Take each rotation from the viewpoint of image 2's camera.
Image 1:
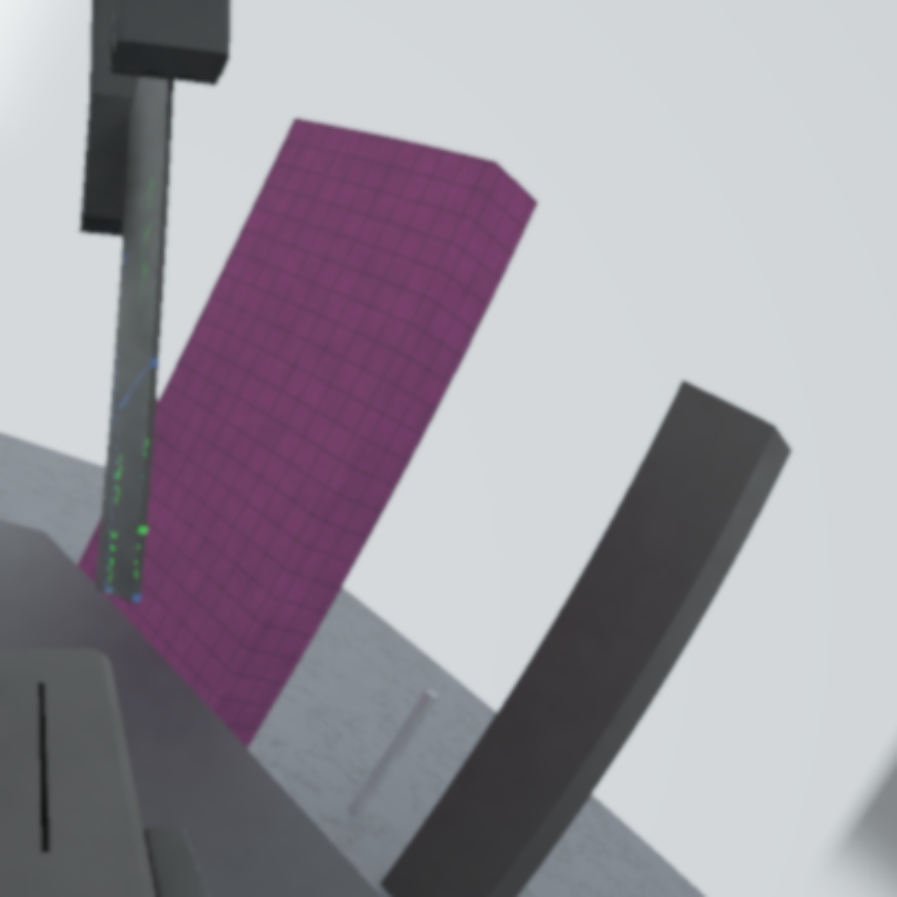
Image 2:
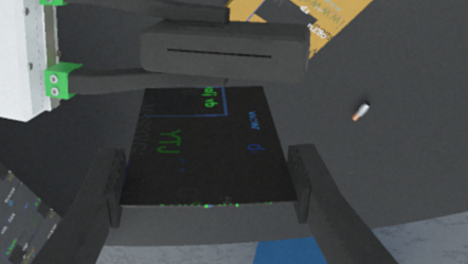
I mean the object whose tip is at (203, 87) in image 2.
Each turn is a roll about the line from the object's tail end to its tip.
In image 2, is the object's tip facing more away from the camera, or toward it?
Away

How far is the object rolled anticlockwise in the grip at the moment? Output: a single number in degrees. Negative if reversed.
0.0
